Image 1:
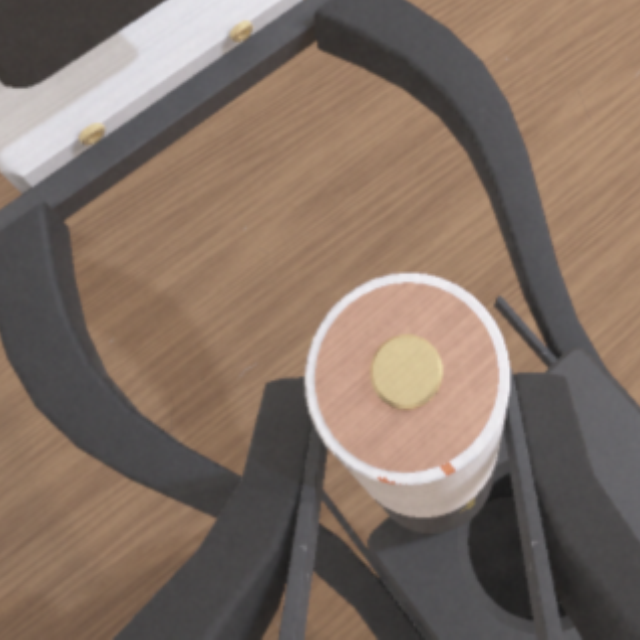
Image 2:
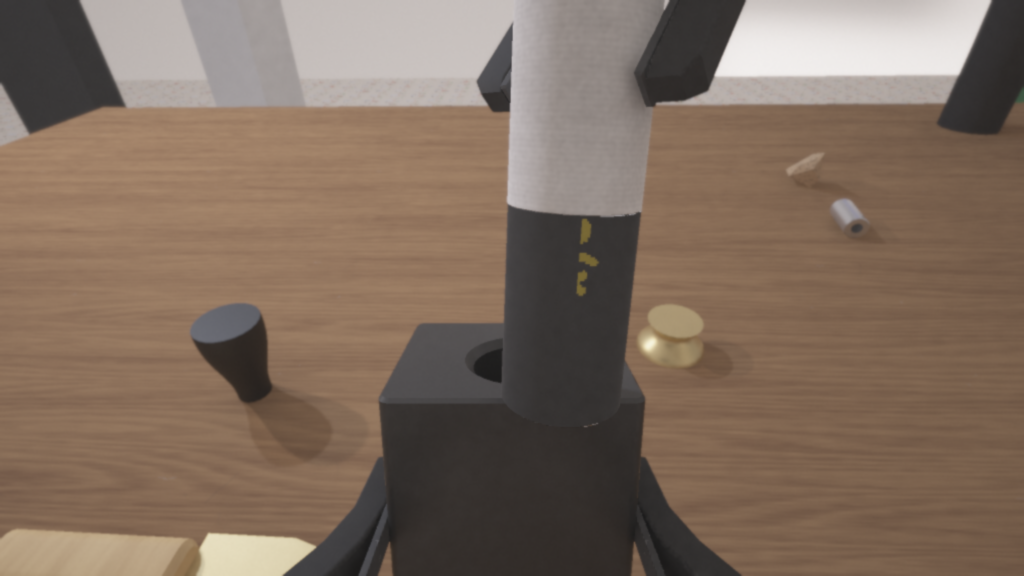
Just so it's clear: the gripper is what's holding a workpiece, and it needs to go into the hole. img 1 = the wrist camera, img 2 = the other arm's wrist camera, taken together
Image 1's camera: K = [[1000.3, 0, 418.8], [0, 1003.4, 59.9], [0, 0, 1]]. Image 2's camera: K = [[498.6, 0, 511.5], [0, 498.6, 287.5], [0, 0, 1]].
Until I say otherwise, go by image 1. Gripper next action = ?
Tilt the workpiece's rear end 3 degrees right, pivoting on its leading end. Shift the workpiece 15 mm right and 10 mm down in the image. Then guide it straight in.
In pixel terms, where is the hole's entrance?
(537, 541)
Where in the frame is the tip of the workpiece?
(431, 464)
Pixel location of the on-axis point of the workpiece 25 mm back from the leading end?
(424, 439)
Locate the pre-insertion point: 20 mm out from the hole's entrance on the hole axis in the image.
(554, 531)
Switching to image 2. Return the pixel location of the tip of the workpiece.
(560, 396)
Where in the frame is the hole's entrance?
(525, 358)
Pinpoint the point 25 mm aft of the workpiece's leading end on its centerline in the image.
(571, 238)
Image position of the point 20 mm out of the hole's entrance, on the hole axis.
(526, 254)
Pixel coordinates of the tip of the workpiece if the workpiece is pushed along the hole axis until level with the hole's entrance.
(559, 403)
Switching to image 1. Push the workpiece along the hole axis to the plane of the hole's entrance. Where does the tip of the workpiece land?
(431, 465)
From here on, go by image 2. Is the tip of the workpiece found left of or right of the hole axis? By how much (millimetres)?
6 mm right
